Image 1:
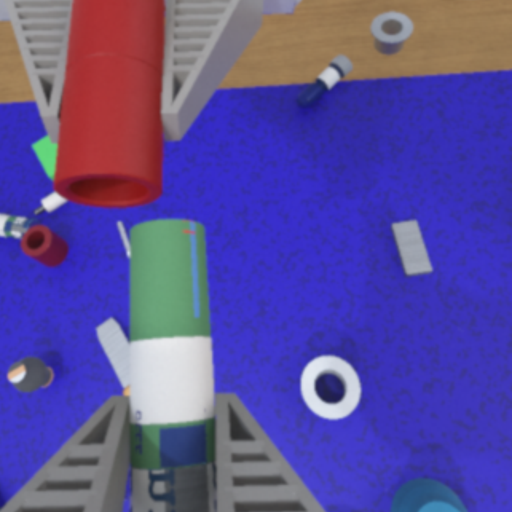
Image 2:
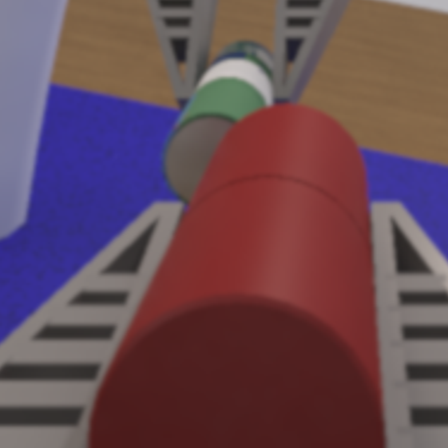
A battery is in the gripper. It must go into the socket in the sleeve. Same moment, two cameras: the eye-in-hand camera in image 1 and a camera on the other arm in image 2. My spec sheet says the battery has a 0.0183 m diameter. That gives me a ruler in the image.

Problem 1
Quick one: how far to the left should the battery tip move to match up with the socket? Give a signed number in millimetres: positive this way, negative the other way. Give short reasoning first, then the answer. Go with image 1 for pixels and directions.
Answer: Leading end at [167, 228], socket at [108, 192]
Gap along the axis ≈ 9.7 mm
Pushed straight in, it lands at [167, 191]
Its miss has a component of 59.0 px to the right
Scale that way ≈ 3.98 px/mm
Offset = 59.0 / 3.98 = 14.8 mm
Final answer: 14.8
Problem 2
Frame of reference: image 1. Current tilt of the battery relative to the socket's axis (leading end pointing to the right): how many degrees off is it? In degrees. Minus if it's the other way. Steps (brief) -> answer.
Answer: Leading end at [167, 228]
50 mm back along its center line: [174, 460]
If it were straight, that would be at [164, 461]
The difference has a component of 9.3 px to the right
At about 4.8 px/mm, that's 9.3 / 4.8 = 1.9 mm
Its tail end leans asin(1.9 / 50) = 2° that way, so its leading end points to the left
Final answer: -2
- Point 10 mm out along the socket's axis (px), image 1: [106, 230]
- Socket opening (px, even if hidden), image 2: [287, 182]
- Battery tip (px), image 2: [210, 162]
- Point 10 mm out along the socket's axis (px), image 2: [292, 160]
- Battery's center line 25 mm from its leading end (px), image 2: [226, 119]
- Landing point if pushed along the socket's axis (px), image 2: [200, 183]
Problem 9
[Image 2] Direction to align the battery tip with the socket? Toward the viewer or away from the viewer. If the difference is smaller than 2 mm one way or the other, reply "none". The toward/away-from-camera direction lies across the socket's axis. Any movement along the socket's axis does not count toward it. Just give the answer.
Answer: Toward
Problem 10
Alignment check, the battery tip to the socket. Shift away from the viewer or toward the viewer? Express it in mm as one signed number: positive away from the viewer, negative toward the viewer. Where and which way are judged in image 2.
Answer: -5.0
